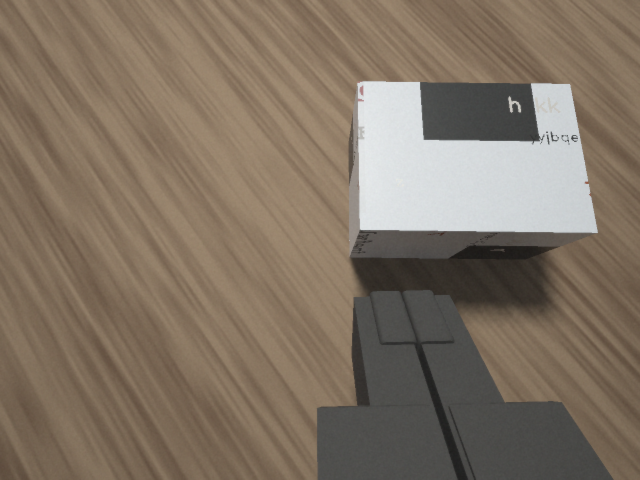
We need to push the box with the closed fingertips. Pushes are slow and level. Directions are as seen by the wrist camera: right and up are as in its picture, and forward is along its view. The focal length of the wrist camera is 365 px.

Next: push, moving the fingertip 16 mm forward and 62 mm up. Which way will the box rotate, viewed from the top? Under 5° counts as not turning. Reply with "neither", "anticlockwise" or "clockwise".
clockwise

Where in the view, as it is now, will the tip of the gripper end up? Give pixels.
(387, 139)

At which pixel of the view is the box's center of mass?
(449, 178)
